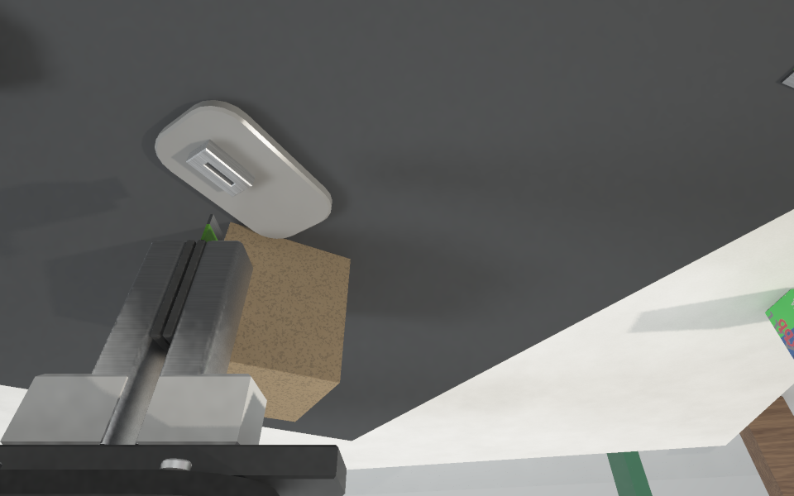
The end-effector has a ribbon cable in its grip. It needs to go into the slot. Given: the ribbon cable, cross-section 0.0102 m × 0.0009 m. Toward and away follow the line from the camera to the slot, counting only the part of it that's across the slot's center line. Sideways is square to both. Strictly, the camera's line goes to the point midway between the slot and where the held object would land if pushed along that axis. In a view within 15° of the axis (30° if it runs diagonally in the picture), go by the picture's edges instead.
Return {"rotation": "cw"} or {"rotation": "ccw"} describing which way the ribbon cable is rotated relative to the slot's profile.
{"rotation": "cw"}

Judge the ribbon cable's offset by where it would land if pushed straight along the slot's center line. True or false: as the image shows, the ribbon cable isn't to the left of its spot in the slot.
True

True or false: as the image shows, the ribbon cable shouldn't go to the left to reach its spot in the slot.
False

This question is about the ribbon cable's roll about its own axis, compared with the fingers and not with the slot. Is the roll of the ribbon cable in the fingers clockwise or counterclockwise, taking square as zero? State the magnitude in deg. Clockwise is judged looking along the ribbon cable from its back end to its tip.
0°

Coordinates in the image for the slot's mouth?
(219, 174)

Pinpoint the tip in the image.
(217, 225)

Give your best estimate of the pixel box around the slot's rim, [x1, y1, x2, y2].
[204, 162, 234, 185]

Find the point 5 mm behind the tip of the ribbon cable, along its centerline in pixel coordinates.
(212, 237)

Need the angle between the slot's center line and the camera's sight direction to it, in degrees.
46°

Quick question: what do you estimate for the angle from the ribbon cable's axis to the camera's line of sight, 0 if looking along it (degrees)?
52°

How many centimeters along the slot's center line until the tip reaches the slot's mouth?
2.1 cm

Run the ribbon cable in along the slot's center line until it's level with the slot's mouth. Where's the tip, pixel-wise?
(233, 180)
